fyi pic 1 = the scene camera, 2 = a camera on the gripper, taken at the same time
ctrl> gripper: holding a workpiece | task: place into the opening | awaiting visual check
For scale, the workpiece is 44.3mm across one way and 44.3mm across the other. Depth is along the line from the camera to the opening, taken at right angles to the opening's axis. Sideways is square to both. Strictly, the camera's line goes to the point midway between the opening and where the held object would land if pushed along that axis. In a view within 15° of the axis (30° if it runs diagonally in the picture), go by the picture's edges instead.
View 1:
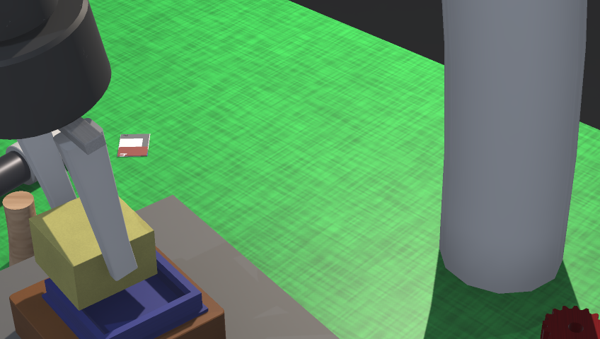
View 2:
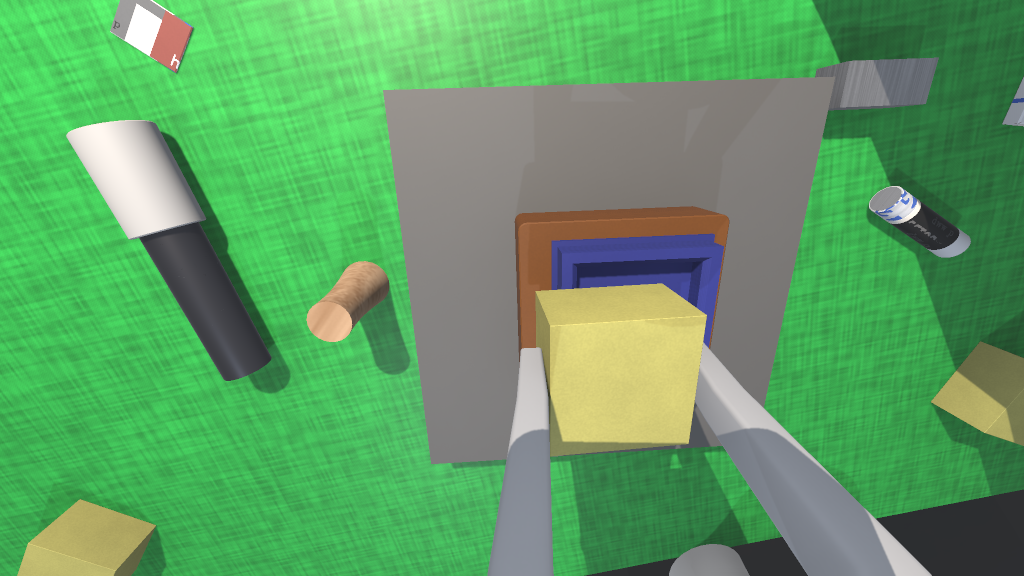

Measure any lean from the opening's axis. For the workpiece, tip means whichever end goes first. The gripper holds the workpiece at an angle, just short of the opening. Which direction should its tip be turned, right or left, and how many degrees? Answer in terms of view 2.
Right, 2 degrees
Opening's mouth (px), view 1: x=122, y=286
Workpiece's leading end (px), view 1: x=96, y=267
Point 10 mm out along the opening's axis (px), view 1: x=120, y=271
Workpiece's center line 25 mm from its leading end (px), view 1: x=91, y=229
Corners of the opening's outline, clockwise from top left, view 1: x=59, y=281, x=137, y=245, x=185, y=291, x=105, y=330
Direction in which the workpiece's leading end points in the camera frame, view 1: [-0.01, 0.80, 0.60]
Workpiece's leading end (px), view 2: x=596, y=344
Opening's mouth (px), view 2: x=637, y=324
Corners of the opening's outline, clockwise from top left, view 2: x=578, y=268, x=705, y=262, x=690, y=374, x=575, y=380
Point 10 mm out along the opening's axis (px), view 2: x=647, y=336
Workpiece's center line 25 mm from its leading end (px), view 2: x=620, y=383
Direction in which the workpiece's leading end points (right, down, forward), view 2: [-0.08, -0.33, 0.94]
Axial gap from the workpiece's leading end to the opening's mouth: 4.2 mm
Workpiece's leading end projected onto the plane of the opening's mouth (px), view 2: x=594, y=339
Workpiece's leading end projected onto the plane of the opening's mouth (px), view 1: x=97, y=274
